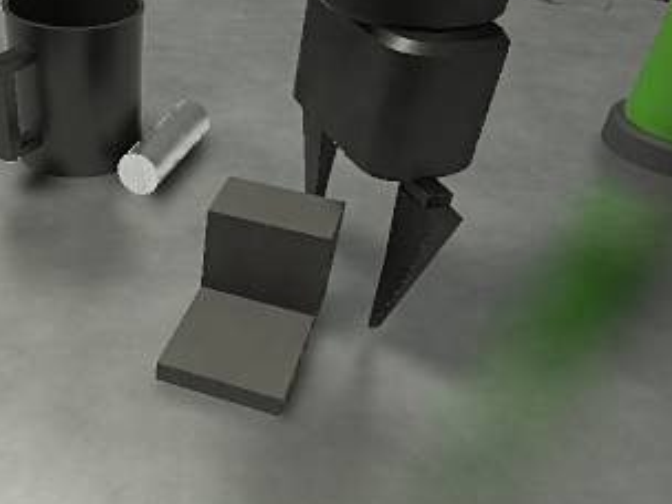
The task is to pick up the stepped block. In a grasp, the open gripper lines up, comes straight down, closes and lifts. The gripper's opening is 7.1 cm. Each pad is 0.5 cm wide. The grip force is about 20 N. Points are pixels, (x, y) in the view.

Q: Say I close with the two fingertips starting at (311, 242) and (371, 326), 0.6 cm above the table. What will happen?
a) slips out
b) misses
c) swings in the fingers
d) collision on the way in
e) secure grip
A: b
